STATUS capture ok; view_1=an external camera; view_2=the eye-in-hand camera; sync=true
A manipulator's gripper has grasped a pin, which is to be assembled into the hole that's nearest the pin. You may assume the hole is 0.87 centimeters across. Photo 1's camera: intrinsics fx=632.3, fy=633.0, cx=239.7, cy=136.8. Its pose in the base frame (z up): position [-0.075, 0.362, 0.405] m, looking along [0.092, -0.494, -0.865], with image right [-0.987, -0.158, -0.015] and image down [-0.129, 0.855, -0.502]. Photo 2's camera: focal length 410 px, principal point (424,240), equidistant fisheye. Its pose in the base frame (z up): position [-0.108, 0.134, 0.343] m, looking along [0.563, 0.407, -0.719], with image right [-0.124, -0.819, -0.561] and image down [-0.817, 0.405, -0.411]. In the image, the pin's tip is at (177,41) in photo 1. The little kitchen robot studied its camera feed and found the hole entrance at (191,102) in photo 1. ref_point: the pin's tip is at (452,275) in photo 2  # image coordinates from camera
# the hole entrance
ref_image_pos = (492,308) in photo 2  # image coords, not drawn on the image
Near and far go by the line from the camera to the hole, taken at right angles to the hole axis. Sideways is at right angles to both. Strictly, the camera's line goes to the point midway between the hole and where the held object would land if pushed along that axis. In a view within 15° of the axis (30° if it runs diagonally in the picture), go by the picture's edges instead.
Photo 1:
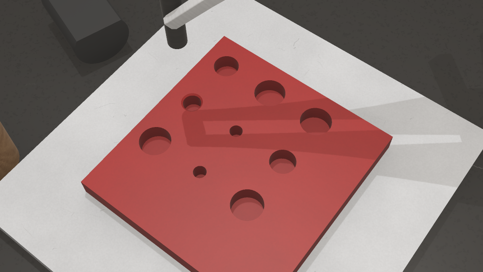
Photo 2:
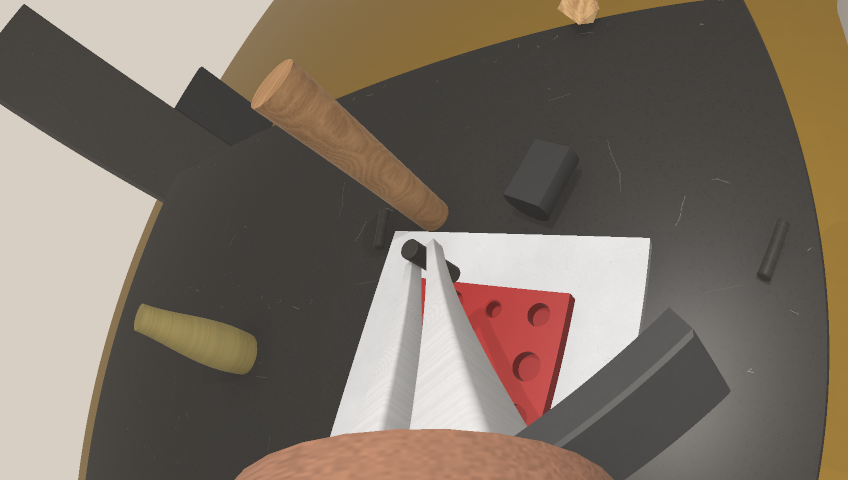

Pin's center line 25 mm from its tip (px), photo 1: (171,1)
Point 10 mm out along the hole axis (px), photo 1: (190,90)
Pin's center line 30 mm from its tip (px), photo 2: (411,250)
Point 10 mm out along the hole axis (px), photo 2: (484,303)
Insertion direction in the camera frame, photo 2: [0.56, 0.41, 0.72]
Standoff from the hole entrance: 42.9 mm
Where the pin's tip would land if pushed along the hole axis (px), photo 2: (494,303)
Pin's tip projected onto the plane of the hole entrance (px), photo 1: (186,99)
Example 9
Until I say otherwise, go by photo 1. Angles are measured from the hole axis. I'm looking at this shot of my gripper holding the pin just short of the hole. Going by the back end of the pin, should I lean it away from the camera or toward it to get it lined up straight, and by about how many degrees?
Away from the camera, 2°
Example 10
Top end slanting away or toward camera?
toward
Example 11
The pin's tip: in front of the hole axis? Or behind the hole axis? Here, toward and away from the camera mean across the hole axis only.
Behind
